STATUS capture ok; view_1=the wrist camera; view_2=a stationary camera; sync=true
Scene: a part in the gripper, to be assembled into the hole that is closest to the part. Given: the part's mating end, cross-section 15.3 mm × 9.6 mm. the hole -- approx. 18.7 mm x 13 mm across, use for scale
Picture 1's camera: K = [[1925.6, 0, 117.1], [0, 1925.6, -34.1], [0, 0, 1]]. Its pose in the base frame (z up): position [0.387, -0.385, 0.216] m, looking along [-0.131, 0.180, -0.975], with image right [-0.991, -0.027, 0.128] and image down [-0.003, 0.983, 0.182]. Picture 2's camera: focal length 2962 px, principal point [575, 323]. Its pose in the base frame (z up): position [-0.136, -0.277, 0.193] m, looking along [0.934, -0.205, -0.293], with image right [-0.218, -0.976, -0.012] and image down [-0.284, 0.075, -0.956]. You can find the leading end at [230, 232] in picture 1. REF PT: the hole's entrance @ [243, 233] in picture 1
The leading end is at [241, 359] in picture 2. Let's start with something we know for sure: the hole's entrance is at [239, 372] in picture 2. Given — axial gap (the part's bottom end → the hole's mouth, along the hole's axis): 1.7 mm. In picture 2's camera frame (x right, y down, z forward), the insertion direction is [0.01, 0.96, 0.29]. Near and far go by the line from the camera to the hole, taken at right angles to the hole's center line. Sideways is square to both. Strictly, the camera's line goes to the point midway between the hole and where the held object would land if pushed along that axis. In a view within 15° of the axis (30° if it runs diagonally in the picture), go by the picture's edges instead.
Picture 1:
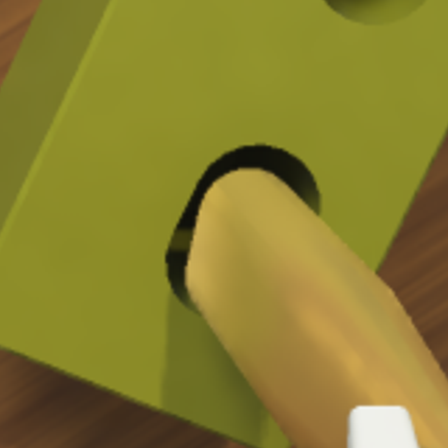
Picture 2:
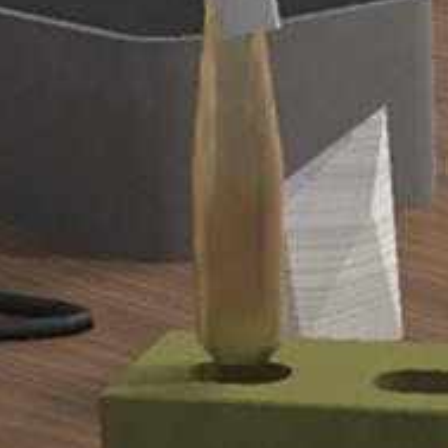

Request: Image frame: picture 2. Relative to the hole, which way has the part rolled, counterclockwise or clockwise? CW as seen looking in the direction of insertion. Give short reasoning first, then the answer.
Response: Across its leading end, its midline runs from [215, 359] to [268, 359]
Matched to the hole, that would run from [216, 357] to [267, 361]
So it's rolled about 13° counterclockwise
Answer: Counterclockwise
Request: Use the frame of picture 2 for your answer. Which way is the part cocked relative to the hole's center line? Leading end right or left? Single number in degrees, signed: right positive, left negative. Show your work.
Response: Leading end at [241, 359]
50 mm back along its center line: [235, 78]
If it were straight, that would be at [228, 74]
The difference has a component of 6.5 px right
At about 6.04 px/mm, that's 6.5 / 6.04 = 1.1 mm
Its tail end leans asin(1.1 / 50) = 1° that way, so its leading end points left
Answer: -1
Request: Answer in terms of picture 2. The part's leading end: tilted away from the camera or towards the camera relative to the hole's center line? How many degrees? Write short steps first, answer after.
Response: If it were straight, the part would be seen about 72° from end-on
It's seen about 69° from end-on
Its tail end leans 72 - 69 = 3° towards the camera, so its leading end points away from the camera
Answer: 3 degrees away
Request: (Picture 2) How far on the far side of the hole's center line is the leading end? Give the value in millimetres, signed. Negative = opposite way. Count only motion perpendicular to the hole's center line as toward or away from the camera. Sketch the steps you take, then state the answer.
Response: Picture 2: leading end at [241, 359], hole at [239, 372]
Picture 1: leading end at [230, 232], hole at [243, 233]
Let g be the gap along the axis, d the offset away from picture 2's camera, and s the offset to the right in picture 2
s ≈ 0.5 mm
In picture 2 it looks 2.2 mm out along the axis: 0.95 g + 0.31 d = 2.2
In picture 1 it looks -1.0 mm across the axis (right is positive): -0.79 d + 0.61 s = -1.0
Solving: g = 1.8 mm, d = 1.7 mm
Answer: 1.7
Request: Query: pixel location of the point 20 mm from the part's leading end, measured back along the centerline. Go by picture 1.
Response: [287, 301]
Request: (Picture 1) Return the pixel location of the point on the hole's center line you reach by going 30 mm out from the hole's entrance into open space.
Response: [311, 348]
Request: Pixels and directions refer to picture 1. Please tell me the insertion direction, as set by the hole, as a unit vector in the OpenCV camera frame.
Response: [-0.13, -0.18, 0.97]
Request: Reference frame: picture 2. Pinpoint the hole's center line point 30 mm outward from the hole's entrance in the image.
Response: [231, 203]
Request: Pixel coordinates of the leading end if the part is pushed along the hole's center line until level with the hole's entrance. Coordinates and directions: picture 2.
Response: [242, 369]
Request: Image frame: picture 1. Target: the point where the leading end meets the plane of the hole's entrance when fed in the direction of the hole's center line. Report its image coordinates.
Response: [227, 227]
